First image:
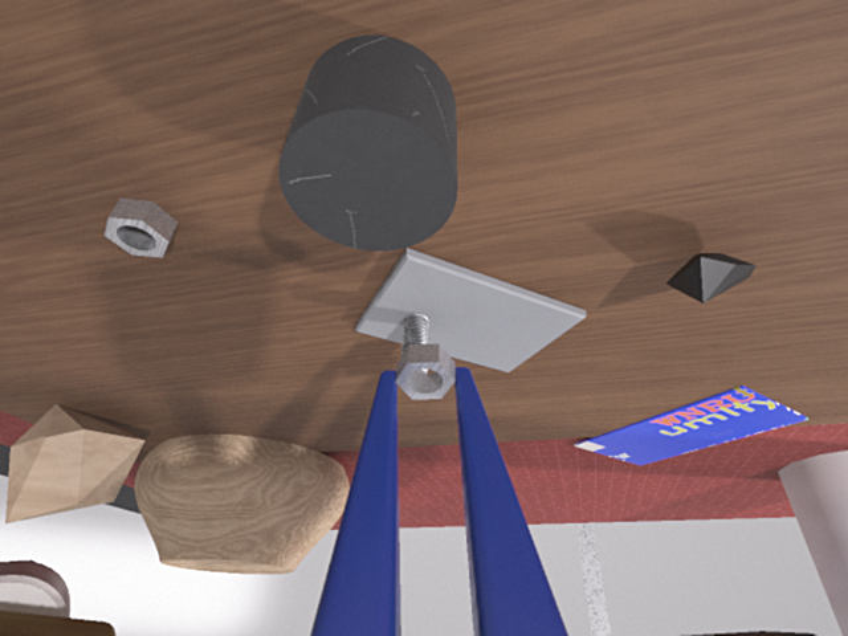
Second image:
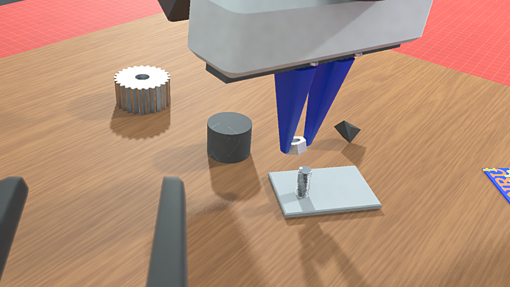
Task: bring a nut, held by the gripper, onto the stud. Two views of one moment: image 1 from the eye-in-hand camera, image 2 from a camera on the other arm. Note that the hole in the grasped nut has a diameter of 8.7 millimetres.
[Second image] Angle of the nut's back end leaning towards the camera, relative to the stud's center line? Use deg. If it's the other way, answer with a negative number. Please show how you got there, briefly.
If it were straight, the nut would be seen about 57° from end-on
It's seen about 69° from end-on
Its back end leans 69 - 57 = 12° farther from the camera, so its leading end points closer to the camera
Final answer: -12

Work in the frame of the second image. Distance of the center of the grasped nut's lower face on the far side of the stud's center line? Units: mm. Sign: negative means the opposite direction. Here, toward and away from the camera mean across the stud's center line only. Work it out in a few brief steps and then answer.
The second image: leading end at (294, 151), stud at (305, 169)
The first image: leading end at (425, 362), stud at (413, 373)
Let g be the gap along the axis, d the offset away from the second image's camera, and s the offset to the right in the second image
s ≈ -7.7 mm
In the second image it looks 9.8 mm out along the axis: 0.82 g + 0.57 d + 0.01 s = 9.8
In the first image it looks -3.1 mm out along the axis: 0.89 g - 0.33 d + 0.32 s = -3.1
Solving: g = 3.7 mm, d = 12.0 mm
Final answer: 12.0

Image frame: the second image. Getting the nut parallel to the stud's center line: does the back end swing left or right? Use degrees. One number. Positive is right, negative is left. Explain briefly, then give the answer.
Leading end at (294, 151)
10 mm back along its center line: (293, 135)
If it were straight, that would be at (296, 136)
The difference has a component of 3.7 px left
At about 1.7 px/mm, that's 3.7 / 1.7 = 2.2 mm
Its back end leans asin(2.2 / 10) = 13° that way, so its leading end points right
Final answer: 13
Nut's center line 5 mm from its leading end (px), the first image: (425, 376)
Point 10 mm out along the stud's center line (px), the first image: (412, 406)
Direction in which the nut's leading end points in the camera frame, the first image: [0.03, -0.61, 0.79]
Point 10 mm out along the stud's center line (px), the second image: (307, 155)
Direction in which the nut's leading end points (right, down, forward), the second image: [0.13, 0.94, 0.33]
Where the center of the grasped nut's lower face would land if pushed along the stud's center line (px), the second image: (294, 156)
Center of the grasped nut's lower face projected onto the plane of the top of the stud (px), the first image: (426, 349)

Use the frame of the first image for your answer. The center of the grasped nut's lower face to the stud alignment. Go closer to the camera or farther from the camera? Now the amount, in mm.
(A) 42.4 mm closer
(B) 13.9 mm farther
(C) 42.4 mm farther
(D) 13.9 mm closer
B

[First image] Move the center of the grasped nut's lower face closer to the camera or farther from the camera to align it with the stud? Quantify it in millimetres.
13.9 mm farther
